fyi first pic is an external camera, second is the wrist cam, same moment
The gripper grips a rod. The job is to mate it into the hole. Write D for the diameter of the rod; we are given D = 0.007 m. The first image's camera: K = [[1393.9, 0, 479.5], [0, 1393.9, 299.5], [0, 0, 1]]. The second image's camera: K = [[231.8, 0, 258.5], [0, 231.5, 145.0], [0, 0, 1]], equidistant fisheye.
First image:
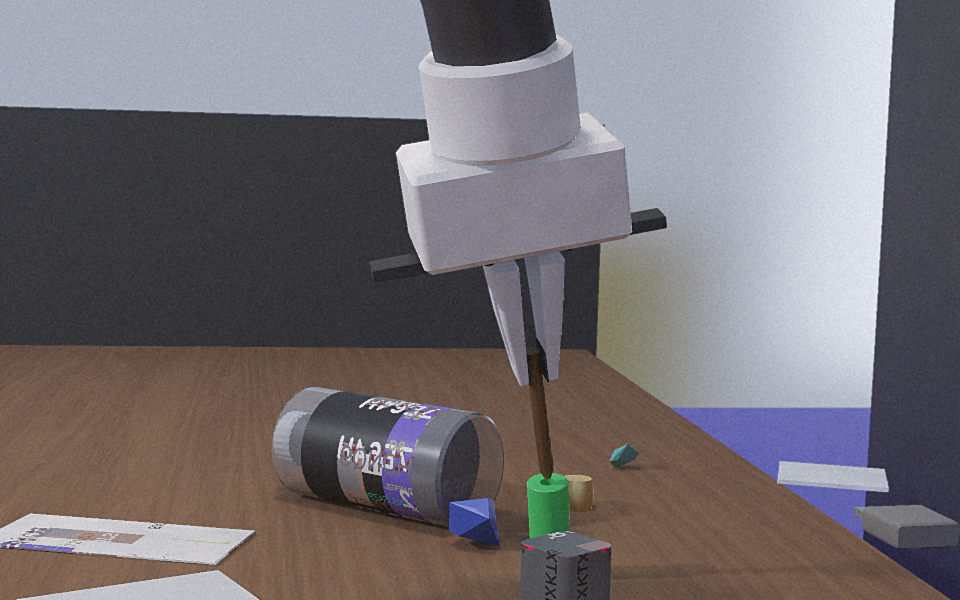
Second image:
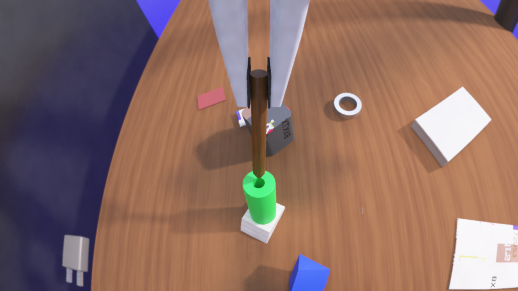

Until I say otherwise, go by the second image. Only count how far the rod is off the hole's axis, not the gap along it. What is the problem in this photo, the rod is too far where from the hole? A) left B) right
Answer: B
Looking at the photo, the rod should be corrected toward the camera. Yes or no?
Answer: Yes
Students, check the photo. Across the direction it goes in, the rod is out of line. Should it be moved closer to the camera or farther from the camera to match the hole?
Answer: Closer
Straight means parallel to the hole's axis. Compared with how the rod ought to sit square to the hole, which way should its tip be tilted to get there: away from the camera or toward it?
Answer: Away from the camera
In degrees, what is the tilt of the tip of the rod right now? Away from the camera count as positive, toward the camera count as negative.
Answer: -2°
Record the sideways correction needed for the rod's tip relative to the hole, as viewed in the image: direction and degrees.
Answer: Right, 5°
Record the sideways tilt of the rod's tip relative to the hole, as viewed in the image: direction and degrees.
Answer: Left, 5°
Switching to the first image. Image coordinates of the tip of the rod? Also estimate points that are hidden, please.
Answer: (547, 477)
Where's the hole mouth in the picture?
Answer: (547, 481)
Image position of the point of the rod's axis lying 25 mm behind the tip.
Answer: (541, 430)
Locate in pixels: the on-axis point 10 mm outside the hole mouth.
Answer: (546, 462)
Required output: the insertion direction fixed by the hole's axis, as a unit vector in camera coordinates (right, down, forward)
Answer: [0.06, 0.94, 0.33]
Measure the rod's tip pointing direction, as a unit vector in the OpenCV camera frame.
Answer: [0.13, 0.91, 0.39]
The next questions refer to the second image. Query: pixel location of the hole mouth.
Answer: (258, 182)
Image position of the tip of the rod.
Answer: (258, 176)
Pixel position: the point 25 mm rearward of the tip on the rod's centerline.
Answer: (258, 146)
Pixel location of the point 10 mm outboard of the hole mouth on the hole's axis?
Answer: (257, 173)
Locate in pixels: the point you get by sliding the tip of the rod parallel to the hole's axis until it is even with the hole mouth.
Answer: (259, 179)
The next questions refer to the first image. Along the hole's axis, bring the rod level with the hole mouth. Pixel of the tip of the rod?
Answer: (547, 484)
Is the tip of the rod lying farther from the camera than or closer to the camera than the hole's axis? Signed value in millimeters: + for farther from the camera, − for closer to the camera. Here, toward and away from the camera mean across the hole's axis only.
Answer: -2.5
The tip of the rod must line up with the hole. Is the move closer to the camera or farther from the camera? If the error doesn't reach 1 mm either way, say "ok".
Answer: Farther
